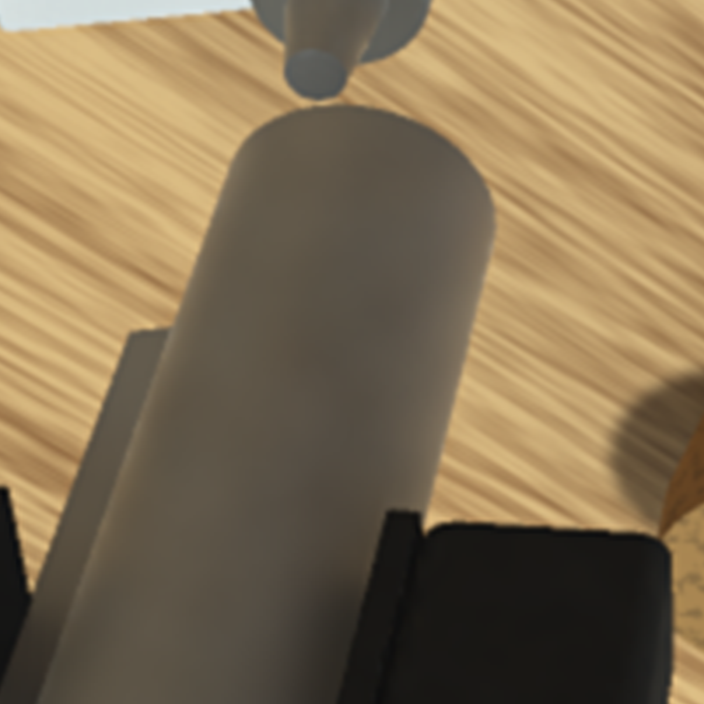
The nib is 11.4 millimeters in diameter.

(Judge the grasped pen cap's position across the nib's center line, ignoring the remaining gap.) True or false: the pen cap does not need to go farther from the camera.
True
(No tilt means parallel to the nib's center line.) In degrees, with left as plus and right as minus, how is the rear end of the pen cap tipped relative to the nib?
+2°
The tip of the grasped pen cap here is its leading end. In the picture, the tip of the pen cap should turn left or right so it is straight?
left
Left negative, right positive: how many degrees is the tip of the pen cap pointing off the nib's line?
2°
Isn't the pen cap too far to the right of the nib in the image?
Yes
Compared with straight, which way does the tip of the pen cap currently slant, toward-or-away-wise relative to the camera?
Toward the camera
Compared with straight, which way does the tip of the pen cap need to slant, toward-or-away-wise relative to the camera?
Away from the camera
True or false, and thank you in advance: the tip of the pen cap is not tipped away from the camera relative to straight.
True
